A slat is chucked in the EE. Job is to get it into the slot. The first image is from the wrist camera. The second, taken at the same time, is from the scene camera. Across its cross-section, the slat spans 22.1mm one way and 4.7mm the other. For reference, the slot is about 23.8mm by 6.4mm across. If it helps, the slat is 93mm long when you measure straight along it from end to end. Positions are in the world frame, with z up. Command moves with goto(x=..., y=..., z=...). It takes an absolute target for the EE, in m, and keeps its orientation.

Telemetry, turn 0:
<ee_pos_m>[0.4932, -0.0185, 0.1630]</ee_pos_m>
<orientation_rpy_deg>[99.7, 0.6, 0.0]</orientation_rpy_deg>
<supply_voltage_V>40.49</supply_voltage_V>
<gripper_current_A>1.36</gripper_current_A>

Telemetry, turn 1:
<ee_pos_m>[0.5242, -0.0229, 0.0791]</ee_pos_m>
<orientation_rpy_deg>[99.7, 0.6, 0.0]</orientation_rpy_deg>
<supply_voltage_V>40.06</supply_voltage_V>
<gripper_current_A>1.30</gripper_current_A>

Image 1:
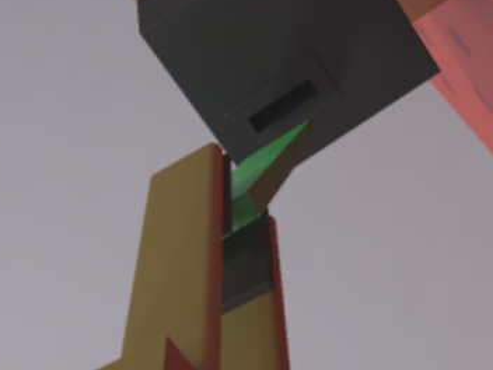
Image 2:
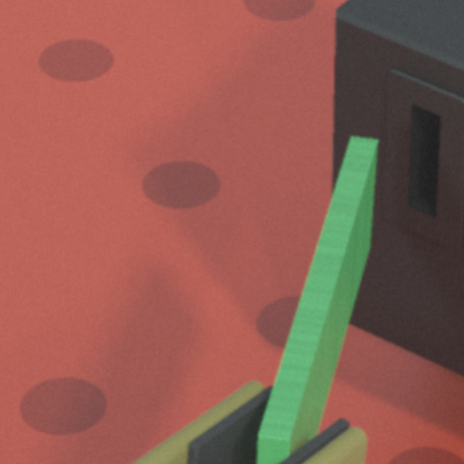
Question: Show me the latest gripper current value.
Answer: 1.30 A
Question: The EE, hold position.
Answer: goto(x=0.5242, y=-0.0229, z=0.0791)
